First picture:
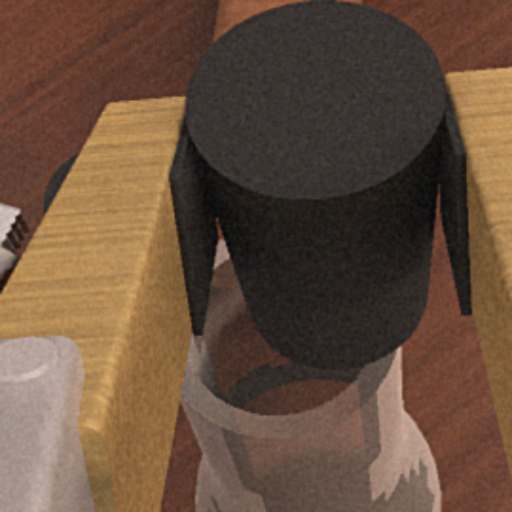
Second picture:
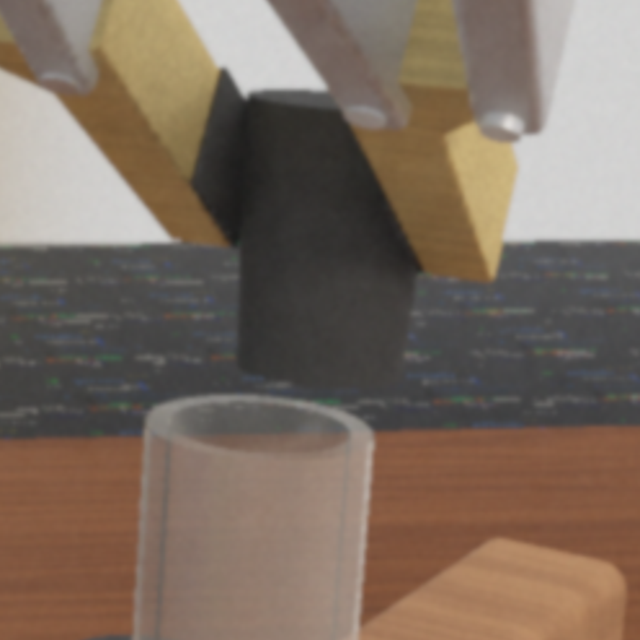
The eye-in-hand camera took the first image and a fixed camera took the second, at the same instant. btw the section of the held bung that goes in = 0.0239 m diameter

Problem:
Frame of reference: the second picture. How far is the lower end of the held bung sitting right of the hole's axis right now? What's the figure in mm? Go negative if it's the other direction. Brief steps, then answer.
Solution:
Bottom at x=318, y=370, hole at x=259, y=426
Gap along the axis ≈ 9.1 mm
Pushed straight in, it lands at x=314, y=436
Its miss has a component of 55.6 px right
Scale that way ≈ 7.47 px/mm
Offset = 55.6 / 7.47 = 7.4 mm
Final answer: 7.4
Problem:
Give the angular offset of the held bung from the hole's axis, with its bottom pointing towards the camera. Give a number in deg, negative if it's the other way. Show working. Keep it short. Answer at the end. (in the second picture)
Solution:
If it were straight, the held bung would be seen about 75° from end-on
It's seen about 79° from end-on
Its top leans 79 - 75 = 4° away from the camera, so its bottom points towards the camera
Final answer: 4
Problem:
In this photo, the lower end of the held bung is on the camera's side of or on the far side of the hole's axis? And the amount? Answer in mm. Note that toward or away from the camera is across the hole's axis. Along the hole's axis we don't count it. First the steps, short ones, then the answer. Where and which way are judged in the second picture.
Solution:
The second picture: bottom at x=318, y=370, hole at x=259, y=426
The first picture: bottom at x=337, y=289, hole at x=279, y=325
Let g be the gap along the axis, d the offset away from the second picture's camera, and s the offset to the right in the second picture
s ≈ 7.4 mm
In the second picture it looks 8.0 mm out along the axis: 0.96 g + 0.28 d = 8.0
In the first picture it looks 2.7 mm out along the axis: 0.46 g + 0.88 d + 0.13 s = 2.7
Solving: g = 9.2 mm, d = -2.8 mm
Final answer: camera's side, 2.8 mm
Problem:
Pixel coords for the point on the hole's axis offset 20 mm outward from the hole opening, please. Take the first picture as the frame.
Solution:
x=262, y=247
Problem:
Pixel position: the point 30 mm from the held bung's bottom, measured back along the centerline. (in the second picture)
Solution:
x=339, y=146
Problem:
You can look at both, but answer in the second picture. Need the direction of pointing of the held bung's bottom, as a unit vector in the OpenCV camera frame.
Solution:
[-0.06, 0.98, 0.18]
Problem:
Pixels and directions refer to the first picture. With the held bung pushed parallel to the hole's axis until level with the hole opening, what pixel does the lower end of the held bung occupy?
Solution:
x=341, y=322
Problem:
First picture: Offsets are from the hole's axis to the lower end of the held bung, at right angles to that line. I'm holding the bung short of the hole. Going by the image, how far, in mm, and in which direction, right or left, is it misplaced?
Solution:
7.8 mm, right
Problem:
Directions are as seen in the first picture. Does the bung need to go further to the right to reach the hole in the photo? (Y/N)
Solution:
N
